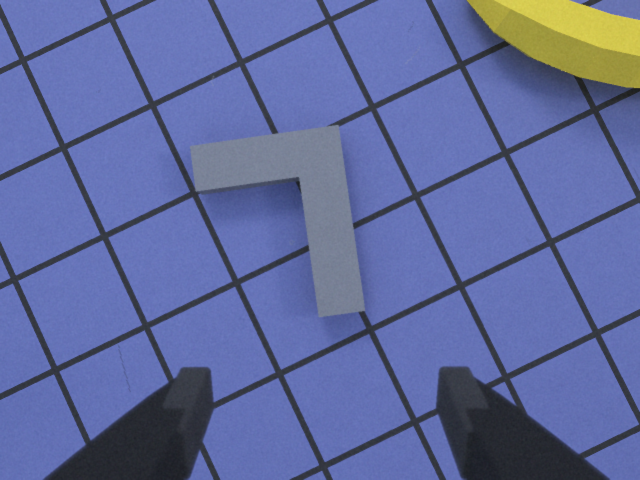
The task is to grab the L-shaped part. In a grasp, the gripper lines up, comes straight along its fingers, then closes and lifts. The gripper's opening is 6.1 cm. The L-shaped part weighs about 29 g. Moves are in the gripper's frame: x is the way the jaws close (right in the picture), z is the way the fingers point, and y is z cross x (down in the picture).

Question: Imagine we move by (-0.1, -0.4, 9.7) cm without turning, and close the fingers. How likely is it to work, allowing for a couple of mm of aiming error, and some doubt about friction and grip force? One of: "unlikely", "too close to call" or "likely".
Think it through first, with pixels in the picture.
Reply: Open fingertips: (258, 254) and (387, 254)
Their height above the table: 0.6 cm
Way in: clear.
The fingers overlap it by 0.7 cm from their tips.
Width at the pads: 2.1 cm
Once gripped, the pads press on it head-on.
Weight: about 29 g
Center of mass: (299, 200)
The pads can hold that.
Answer: likely

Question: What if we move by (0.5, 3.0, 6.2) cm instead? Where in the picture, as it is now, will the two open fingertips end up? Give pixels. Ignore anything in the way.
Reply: (263, 358) and (408, 358)

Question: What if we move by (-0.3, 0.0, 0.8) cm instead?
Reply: (207, 371) and (419, 371)

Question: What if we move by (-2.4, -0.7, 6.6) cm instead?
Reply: (190, 275) and (340, 274)

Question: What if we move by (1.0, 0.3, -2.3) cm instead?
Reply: (232, 463) and (503, 463)
